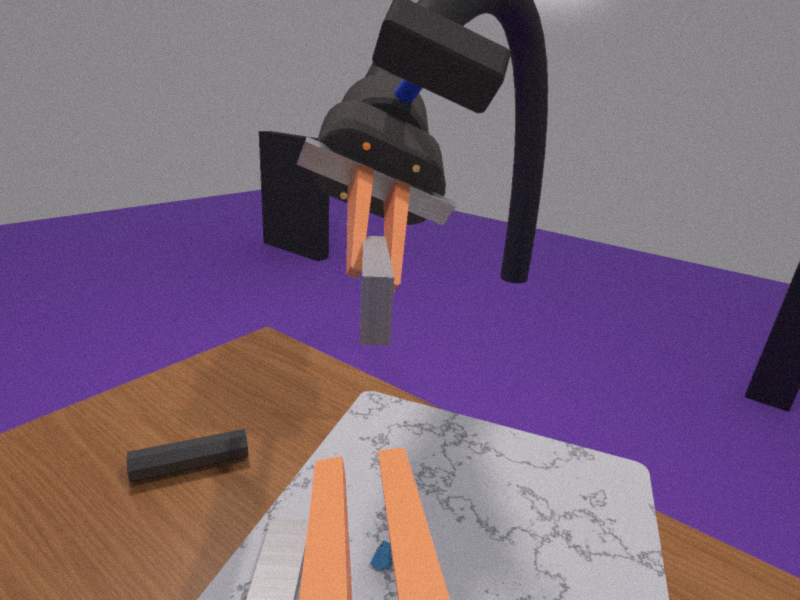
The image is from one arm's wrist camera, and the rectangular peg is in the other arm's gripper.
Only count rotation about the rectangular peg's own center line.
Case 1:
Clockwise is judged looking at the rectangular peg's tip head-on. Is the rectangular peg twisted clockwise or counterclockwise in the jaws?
counterclockwise
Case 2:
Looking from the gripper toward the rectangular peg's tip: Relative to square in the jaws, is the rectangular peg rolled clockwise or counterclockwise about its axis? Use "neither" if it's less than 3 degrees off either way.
clockwise
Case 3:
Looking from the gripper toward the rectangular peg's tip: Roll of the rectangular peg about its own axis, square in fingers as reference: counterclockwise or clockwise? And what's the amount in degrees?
20 degrees clockwise
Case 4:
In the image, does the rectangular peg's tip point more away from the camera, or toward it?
toward
